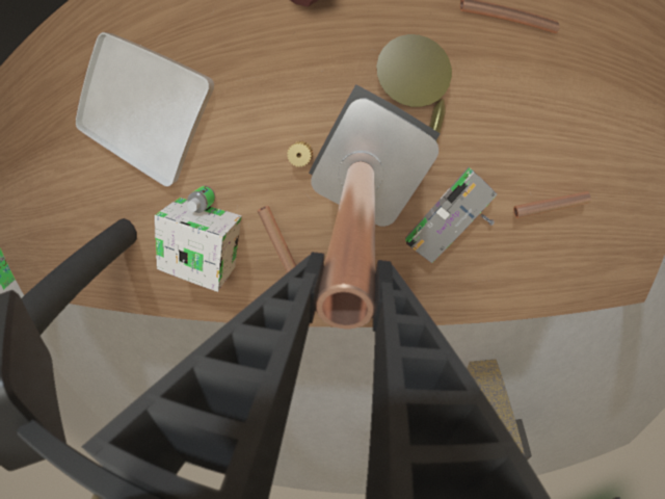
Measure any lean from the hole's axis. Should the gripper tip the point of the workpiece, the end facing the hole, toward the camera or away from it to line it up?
Away from it
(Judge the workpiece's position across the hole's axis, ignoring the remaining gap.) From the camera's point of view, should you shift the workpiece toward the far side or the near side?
The far side
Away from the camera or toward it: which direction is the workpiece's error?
Toward the camera.
